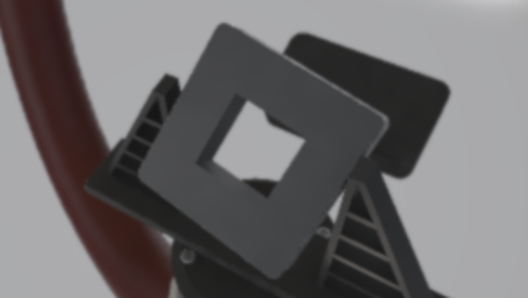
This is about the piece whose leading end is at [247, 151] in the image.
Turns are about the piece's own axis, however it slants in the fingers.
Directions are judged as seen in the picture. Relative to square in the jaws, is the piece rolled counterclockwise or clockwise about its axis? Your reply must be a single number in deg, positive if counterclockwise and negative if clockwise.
-10
